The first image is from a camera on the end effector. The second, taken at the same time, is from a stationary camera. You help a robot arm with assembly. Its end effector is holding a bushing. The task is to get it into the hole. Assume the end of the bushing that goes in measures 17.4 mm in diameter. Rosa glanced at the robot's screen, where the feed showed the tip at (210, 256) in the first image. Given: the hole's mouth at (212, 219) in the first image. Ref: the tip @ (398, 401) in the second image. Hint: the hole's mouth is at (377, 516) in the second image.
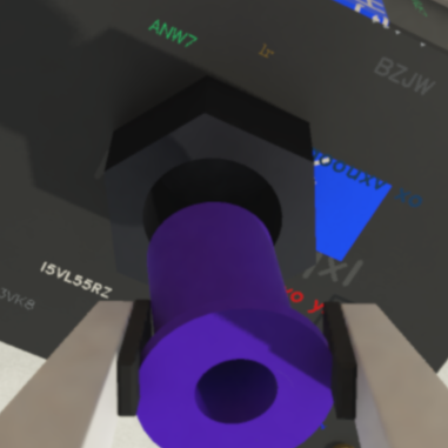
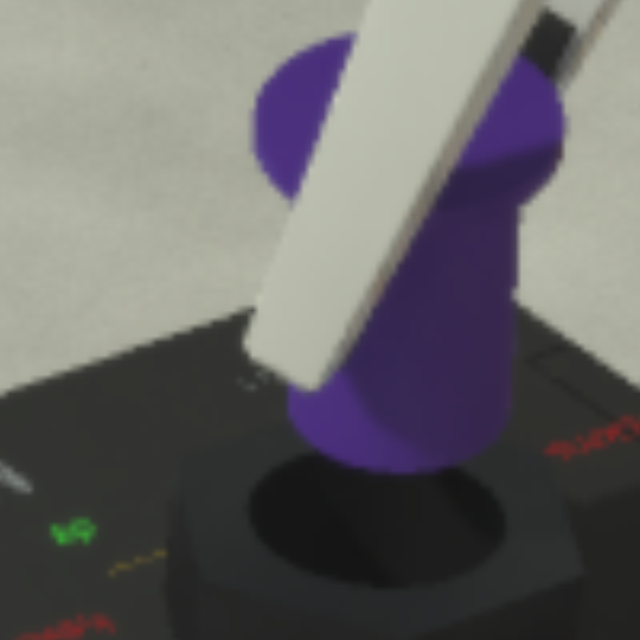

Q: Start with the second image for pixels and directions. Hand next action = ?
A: Swing the bushing's rear end 3° right and 7° farther from the camera, pivoting on its tip. Then slide it straight in.
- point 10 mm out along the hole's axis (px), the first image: (210, 257)
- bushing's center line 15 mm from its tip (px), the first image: (223, 323)
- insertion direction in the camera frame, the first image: [0.03, -0.47, 0.88]
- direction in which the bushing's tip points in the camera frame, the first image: [-0.10, -0.47, 0.88]
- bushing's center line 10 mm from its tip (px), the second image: (402, 301)
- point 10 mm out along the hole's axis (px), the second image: (387, 409)
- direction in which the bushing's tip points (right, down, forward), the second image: [0.05, 0.75, 0.66]
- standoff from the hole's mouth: 10.9 mm
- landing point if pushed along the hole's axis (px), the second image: (387, 518)
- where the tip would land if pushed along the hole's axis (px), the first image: (212, 214)
